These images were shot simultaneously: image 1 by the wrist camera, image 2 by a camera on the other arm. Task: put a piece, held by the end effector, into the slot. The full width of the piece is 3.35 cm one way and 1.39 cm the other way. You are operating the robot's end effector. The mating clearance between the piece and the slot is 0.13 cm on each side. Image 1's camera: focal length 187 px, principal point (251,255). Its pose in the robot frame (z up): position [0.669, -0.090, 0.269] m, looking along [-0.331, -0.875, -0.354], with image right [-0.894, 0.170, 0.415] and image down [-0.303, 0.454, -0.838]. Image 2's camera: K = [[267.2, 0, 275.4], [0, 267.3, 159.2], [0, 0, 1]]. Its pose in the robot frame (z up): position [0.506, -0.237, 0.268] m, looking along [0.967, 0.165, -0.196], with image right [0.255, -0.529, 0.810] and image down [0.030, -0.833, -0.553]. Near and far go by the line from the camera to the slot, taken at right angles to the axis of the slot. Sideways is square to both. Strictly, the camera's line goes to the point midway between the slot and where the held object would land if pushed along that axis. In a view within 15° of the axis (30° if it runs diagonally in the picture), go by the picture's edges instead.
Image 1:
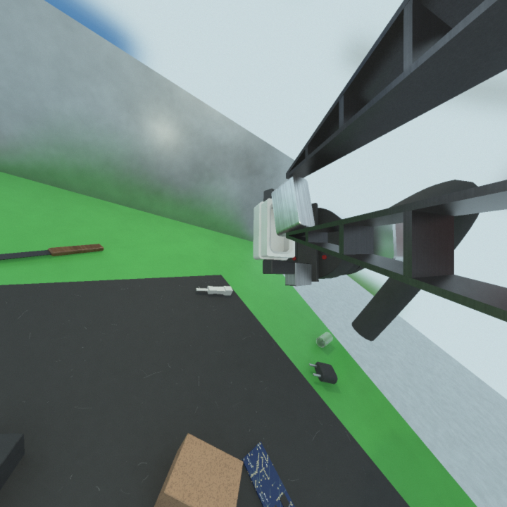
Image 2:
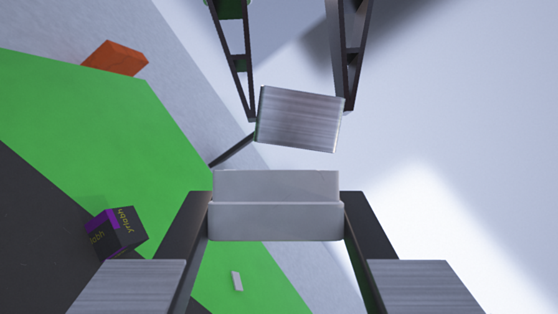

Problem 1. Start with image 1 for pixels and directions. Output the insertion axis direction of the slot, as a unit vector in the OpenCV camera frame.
[-0.37, 0.08, 0.93]

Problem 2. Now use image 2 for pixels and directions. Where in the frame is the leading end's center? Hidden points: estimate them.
(293,146)

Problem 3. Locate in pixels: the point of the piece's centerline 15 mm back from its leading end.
(299,109)

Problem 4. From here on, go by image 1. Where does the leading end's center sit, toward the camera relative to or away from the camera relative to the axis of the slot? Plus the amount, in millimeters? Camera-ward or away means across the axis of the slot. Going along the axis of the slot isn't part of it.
Toward, 2.0 mm

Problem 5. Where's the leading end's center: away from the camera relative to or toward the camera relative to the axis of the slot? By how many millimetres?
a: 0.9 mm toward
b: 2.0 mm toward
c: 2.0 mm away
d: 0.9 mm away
b

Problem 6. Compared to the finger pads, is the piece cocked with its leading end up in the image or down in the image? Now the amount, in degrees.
Down, 12.5°

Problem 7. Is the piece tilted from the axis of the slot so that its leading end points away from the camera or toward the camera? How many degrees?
Toward, 13.2°

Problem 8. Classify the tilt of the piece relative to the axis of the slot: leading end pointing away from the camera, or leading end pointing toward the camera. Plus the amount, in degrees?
Toward, 13.2°

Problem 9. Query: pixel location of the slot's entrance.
(281,228)

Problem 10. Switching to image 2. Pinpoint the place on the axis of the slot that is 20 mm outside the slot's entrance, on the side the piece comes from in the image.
(275,119)

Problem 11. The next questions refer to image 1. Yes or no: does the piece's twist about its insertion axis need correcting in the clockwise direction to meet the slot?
Yes

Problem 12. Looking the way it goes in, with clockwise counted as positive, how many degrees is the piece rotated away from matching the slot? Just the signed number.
-3.2

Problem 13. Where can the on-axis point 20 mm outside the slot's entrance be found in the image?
(296,222)

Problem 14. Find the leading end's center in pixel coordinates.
(281,214)

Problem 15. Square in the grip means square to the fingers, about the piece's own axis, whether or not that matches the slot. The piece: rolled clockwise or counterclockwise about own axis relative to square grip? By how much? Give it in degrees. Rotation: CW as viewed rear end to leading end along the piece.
Clockwise, 1.7°

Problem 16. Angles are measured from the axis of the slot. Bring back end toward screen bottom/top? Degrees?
Toward screen bottom, 2.5°

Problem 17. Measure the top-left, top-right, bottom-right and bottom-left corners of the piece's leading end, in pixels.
(270,191), (285,195), (291,237), (276,236)

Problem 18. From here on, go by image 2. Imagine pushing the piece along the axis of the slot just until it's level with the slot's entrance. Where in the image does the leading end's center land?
(293,169)

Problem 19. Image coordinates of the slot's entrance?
(275,170)

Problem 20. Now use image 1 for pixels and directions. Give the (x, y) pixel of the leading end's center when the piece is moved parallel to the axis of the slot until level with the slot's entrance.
(274,218)

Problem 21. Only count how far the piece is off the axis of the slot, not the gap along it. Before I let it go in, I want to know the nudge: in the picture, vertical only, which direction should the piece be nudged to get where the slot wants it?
Down

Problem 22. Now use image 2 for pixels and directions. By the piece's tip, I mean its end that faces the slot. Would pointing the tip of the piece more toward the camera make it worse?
No

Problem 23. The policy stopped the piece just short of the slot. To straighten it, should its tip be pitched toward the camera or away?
Its tip should be pitched toward the camera.
